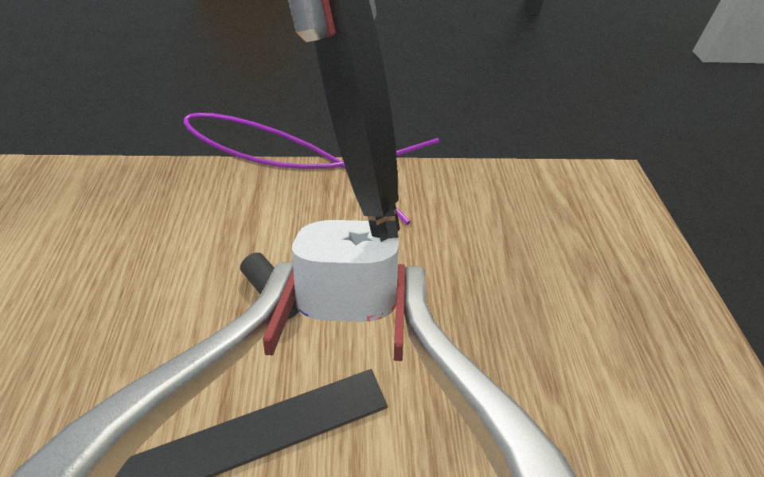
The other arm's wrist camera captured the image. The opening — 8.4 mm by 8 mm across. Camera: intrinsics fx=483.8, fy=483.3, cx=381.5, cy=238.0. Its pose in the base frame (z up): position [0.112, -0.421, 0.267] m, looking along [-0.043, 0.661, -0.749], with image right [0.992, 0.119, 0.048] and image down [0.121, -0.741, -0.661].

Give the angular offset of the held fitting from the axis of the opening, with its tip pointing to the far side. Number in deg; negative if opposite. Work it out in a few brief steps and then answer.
If it were straight, the held fitting would be seen about 65° from end-on
It's seen about 65° from end-on
Its rear end leans 65 - 65 = 0°
So: 0
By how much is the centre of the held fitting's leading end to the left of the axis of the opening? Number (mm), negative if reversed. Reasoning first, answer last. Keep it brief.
Tip at (387, 235), opening at (357, 237)
Gap along the axis ≈ 0.9 mm
Pushed straight in, it lands at (387, 238)
Its miss has a component of 29.3 px right
Scale that way ≈ 4.01 px/mm
Offset = 29.3 / 4.01 = 7.3 mm
So: -7.3
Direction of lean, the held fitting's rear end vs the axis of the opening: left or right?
Left
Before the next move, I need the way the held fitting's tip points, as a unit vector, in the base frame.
[0.27, -0.34, -0.90]
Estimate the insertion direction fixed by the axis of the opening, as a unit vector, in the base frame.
[0.08, -0.38, -0.92]
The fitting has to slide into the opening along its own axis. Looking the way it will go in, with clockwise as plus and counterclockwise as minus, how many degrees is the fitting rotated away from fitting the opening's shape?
+22°
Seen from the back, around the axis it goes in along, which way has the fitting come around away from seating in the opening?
Clockwise
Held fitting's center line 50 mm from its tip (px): (342, 17)
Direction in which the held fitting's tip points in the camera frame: [0.18, 0.88, 0.43]
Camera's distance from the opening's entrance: 12.1 cm
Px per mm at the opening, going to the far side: 1.7
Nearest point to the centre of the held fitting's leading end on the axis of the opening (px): (357, 234)
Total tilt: 11 degrees
